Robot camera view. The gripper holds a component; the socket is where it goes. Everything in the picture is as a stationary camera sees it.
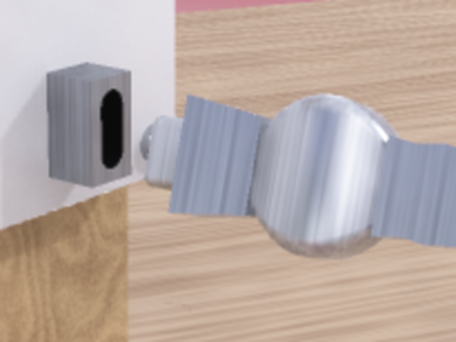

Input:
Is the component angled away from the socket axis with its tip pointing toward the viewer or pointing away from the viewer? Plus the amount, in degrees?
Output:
11 degrees toward
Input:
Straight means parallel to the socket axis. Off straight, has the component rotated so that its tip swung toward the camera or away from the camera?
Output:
Toward the camera
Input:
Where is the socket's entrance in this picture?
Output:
[112, 129]
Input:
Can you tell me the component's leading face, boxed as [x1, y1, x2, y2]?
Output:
[145, 116, 163, 184]
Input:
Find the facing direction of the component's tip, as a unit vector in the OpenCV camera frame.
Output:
[-0.90, -0.17, 0.39]
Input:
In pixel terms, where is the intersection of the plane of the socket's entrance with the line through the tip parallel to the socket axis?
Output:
[112, 141]
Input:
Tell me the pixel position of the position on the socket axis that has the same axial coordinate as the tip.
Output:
[153, 138]
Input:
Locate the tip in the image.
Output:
[154, 150]
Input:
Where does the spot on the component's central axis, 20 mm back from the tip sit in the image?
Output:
[288, 172]
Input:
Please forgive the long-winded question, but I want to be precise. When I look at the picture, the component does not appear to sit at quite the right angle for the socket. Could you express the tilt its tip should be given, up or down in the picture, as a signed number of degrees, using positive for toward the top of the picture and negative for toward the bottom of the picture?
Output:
+3°
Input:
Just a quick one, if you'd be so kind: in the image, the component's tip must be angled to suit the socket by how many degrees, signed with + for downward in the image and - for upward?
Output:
-3°
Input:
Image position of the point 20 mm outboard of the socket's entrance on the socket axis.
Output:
[227, 154]
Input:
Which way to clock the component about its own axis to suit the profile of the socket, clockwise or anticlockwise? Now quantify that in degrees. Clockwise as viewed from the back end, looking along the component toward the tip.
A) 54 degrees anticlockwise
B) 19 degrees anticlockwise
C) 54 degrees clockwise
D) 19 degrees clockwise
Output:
B
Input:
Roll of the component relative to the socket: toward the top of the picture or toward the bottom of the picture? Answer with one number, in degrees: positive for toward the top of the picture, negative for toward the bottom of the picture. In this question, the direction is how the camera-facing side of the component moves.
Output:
+19
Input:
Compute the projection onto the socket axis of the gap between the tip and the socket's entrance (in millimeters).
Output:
7
